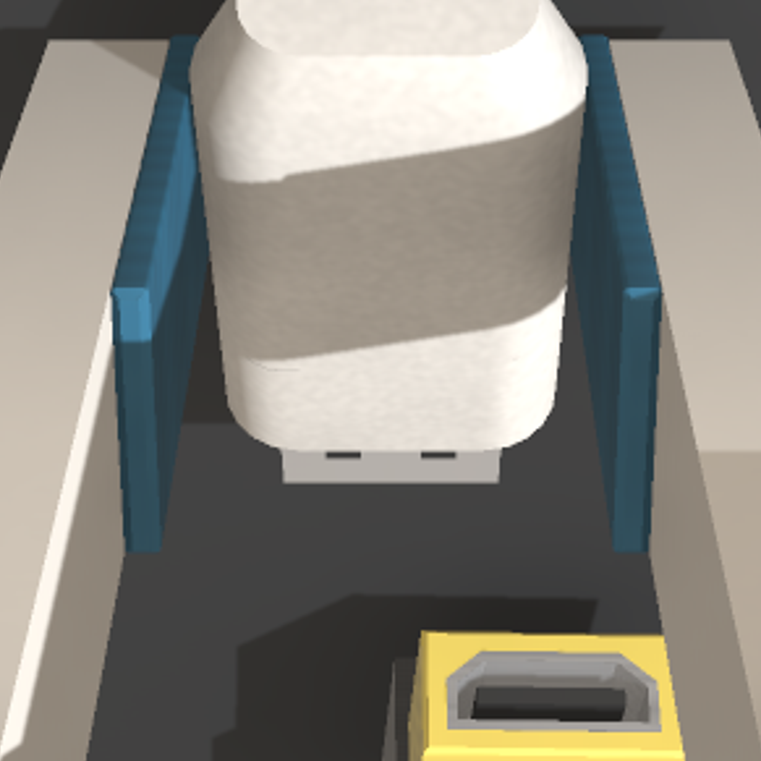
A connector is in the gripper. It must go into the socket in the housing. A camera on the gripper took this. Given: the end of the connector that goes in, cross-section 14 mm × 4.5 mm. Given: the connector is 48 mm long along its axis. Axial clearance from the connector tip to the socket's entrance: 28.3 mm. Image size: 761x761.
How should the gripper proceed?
Tilt the connector's tail end 3° right and 2° away from the camera, pivoting on its tip. Shift the connector 14 mm right and 1 mm towards the camera. Then guide it straight in.

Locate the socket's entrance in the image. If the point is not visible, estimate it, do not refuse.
(552, 691)

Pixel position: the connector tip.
(391, 454)

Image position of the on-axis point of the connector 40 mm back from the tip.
(388, 89)

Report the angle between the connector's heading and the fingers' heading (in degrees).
59°

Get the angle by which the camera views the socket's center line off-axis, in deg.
26°

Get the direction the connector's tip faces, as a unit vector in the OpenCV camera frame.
[0.00, 0.57, 0.82]

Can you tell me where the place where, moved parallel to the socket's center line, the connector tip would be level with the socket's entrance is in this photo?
(371, 645)
